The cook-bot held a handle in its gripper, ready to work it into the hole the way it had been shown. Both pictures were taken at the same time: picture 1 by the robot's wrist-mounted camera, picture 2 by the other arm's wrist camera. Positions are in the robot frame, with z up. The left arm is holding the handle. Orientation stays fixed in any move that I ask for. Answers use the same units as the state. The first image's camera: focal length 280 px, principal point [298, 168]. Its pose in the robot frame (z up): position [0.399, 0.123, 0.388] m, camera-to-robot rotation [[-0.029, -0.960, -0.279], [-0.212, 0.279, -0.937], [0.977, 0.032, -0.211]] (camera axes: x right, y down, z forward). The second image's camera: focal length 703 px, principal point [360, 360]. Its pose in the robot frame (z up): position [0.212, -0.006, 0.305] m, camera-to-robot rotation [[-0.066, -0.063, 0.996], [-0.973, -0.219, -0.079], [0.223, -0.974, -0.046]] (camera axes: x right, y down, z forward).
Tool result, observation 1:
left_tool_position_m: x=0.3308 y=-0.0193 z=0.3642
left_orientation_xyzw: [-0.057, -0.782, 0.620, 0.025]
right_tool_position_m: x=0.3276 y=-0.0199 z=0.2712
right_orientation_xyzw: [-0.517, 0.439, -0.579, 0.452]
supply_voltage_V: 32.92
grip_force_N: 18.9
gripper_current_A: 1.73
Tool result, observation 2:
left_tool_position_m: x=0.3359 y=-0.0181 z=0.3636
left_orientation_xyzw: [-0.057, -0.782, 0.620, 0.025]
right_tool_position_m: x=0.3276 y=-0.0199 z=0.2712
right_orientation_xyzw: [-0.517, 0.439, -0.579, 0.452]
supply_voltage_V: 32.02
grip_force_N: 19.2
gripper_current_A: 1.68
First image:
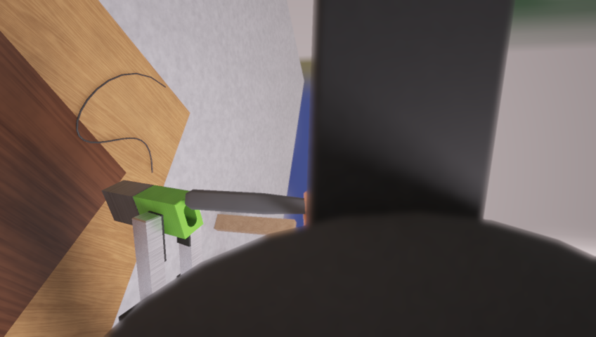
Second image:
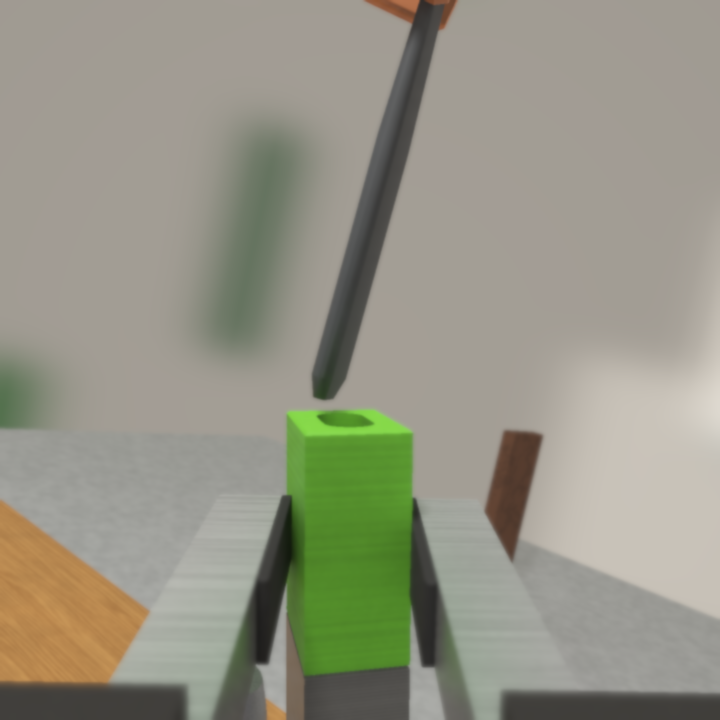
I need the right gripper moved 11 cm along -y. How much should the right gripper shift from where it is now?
x=0.0000 y=-0.1100 z=0.0000
